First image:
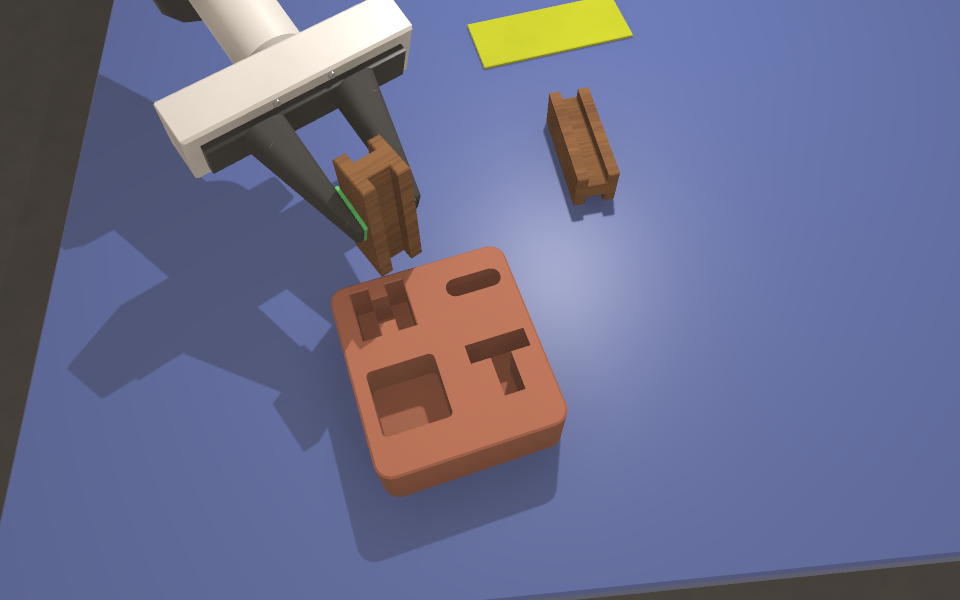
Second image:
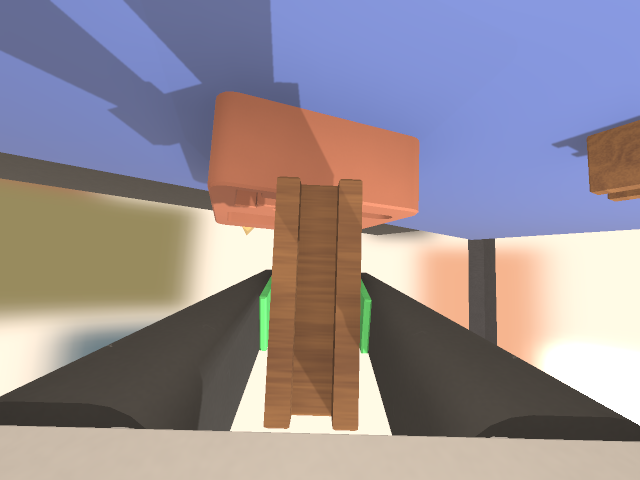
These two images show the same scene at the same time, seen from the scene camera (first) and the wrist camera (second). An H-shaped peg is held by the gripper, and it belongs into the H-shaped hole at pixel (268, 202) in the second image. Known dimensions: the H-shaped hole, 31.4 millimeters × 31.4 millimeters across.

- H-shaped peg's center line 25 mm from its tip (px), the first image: (383, 224)
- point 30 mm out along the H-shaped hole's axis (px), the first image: (375, 283)
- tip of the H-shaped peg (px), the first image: (388, 249)
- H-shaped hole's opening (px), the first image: (382, 309)

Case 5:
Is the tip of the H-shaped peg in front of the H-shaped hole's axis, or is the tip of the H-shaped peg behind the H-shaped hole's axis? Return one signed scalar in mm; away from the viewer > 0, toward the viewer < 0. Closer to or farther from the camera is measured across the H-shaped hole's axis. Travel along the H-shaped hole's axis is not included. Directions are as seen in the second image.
-34

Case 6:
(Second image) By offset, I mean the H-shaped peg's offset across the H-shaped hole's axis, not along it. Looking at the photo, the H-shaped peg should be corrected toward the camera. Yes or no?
No

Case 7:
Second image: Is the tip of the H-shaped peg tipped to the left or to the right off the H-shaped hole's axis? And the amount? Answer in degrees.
left, 1°

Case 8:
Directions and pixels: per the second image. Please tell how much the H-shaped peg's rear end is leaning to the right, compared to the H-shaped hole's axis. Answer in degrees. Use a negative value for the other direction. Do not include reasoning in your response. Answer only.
1
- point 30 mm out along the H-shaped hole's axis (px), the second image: (264, 262)
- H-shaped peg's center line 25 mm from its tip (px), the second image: (317, 254)
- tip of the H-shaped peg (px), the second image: (319, 189)
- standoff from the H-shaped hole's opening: 1 mm

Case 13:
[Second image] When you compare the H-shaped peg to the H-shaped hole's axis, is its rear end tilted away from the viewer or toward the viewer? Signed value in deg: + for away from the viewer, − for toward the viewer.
0
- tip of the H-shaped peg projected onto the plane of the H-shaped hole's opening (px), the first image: (389, 250)
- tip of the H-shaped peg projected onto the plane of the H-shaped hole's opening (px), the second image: (319, 186)

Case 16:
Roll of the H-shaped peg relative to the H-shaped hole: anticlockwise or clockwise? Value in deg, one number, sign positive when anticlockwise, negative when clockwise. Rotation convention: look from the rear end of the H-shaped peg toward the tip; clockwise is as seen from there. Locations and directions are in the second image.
19

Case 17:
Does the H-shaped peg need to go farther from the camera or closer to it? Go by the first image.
Closer to the camera, by 38 mm.

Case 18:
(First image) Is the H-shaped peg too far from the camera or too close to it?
Too far from the camera, by 38 mm.
